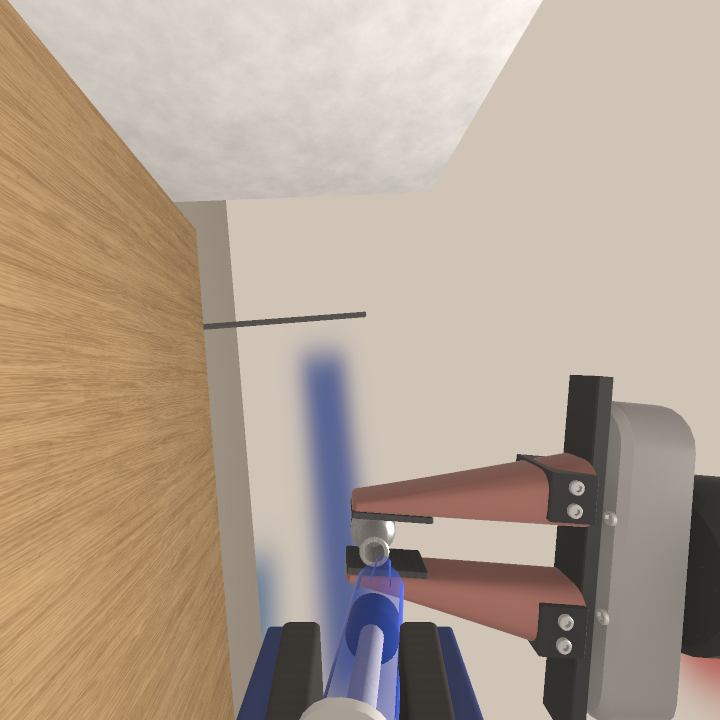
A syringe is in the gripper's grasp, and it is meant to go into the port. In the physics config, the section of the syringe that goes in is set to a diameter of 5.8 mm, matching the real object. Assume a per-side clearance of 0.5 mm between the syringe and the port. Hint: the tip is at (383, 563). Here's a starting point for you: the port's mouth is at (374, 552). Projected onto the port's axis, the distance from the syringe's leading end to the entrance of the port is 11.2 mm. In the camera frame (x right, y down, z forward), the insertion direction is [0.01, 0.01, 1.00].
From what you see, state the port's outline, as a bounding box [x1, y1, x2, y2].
[364, 542, 384, 562]
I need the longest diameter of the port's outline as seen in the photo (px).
21
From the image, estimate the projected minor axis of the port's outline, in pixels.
20
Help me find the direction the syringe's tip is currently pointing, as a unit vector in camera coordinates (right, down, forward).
[0.14, 0.07, 0.99]
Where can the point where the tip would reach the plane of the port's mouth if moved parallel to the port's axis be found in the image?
(381, 545)
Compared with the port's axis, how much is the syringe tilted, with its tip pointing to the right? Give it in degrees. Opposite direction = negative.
7
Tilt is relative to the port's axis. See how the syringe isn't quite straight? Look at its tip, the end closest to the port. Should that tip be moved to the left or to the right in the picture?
Left
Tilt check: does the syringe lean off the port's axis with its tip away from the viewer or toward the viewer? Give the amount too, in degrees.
4° away
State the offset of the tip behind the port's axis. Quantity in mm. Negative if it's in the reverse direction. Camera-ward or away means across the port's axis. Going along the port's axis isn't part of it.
-2.3
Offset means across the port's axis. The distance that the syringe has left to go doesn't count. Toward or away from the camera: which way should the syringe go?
Away from the camera
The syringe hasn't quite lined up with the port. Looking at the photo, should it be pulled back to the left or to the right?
It should be pulled back to the left.
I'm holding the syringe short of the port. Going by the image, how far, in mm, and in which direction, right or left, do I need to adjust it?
2.7 mm, left
